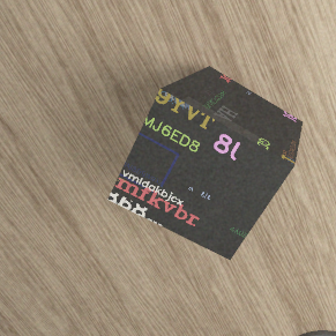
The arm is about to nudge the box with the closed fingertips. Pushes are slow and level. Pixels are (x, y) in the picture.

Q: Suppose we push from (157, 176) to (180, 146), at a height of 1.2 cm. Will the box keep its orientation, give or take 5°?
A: No.
